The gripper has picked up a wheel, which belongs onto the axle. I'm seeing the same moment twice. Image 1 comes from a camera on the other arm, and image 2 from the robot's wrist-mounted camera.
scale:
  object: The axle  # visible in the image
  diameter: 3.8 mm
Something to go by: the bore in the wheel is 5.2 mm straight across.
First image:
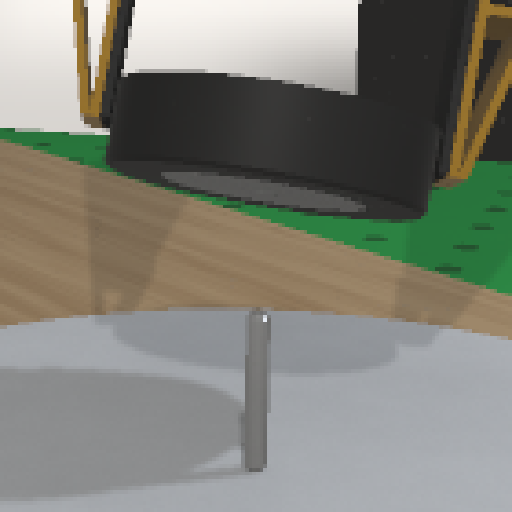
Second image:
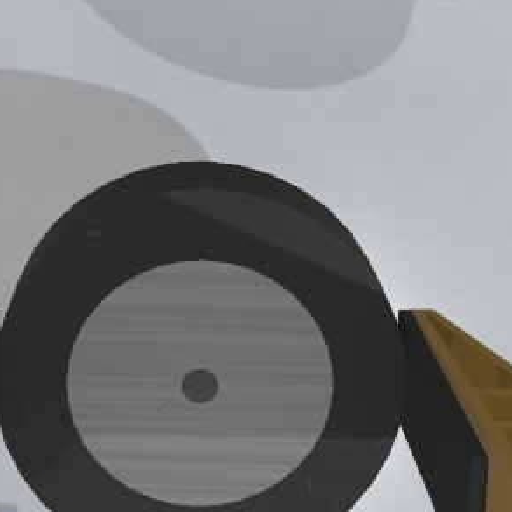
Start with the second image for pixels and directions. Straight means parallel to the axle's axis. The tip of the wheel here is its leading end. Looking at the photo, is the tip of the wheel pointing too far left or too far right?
It's pointing too far left.

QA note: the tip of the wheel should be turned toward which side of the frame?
Right

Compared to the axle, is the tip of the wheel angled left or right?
Left.

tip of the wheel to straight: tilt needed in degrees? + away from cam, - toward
-19°

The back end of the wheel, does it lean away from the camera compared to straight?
No

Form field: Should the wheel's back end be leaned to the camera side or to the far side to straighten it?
The back end should be leaned 19° to the far side.

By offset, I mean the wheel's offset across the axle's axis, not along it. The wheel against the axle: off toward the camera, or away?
toward the camera

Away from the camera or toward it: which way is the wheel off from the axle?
toward
